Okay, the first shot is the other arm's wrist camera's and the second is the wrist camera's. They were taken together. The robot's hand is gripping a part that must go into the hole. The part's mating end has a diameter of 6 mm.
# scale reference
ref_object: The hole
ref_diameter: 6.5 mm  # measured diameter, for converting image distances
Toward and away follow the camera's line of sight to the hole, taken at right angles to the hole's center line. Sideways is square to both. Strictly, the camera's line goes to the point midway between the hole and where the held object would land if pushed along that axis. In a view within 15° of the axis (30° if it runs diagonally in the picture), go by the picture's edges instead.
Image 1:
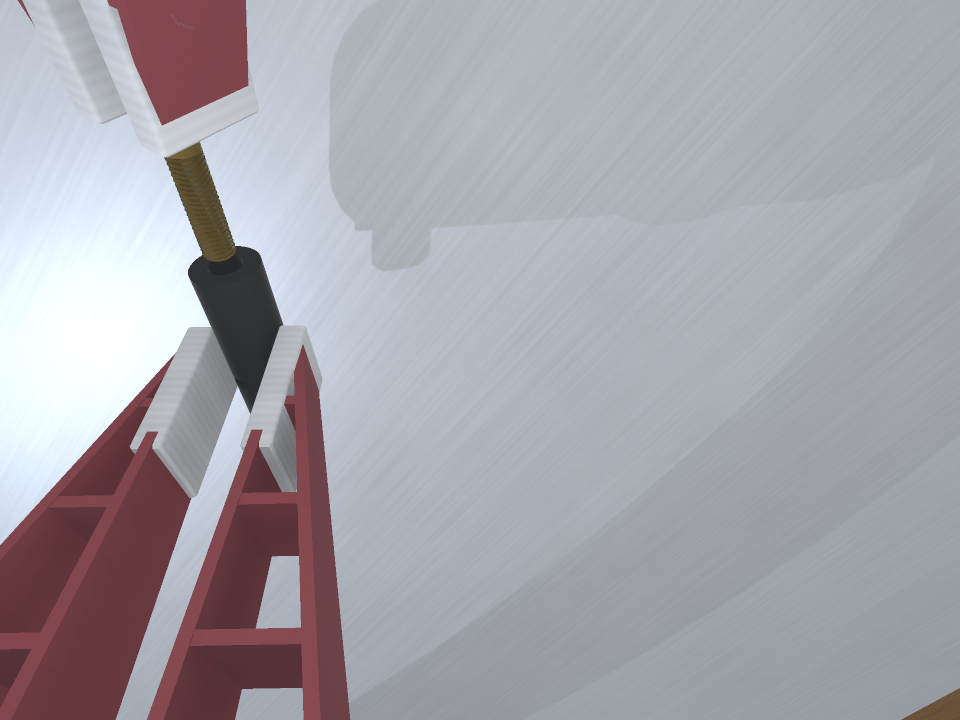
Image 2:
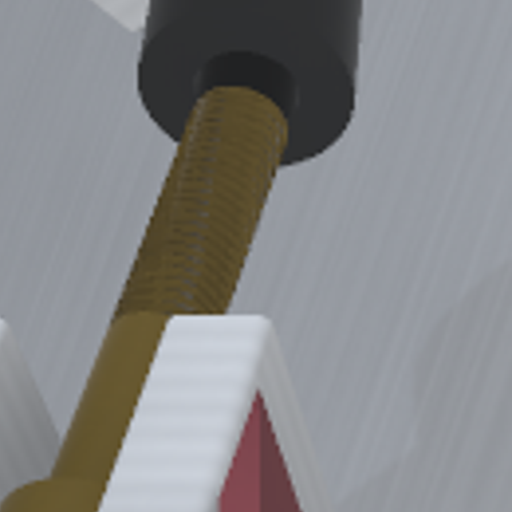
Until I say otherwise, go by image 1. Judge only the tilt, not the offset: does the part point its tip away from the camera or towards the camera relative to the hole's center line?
away
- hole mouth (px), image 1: [225, 265]
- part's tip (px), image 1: [219, 251]
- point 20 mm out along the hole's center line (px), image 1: [185, 164]
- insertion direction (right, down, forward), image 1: [0.01, 0.72, 0.69]
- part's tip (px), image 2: [241, 121]
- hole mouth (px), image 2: [247, 90]
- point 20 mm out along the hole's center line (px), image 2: [219, 313]
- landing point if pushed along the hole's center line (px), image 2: [245, 89]
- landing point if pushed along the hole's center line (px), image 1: [225, 265]
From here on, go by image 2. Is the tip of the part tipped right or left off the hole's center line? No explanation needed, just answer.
right
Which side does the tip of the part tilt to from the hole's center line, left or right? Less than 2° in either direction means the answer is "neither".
right
